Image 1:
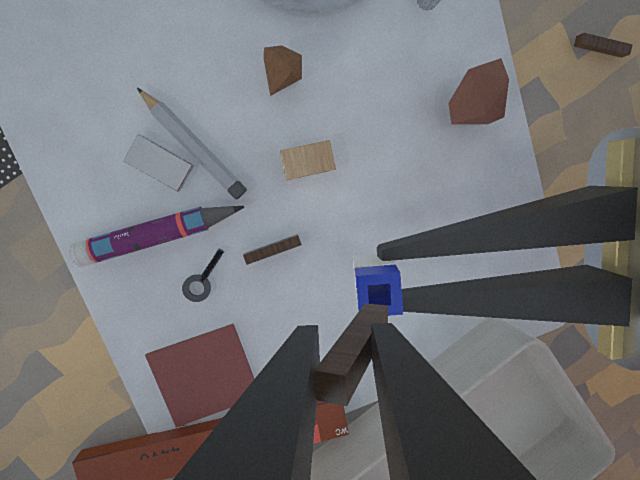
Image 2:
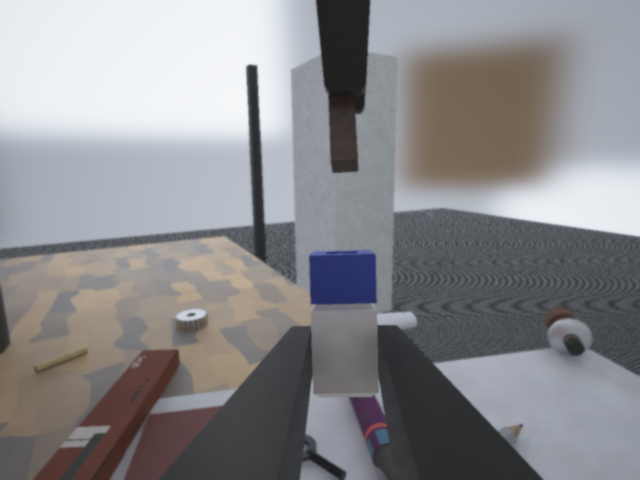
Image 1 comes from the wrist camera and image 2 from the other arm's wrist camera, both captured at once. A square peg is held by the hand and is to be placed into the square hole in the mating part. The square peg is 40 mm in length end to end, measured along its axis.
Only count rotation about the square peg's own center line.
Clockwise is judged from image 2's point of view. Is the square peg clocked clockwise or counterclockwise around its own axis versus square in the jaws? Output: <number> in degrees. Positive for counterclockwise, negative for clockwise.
0
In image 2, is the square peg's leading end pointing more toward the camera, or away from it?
Toward
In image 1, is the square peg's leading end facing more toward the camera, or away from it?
Away
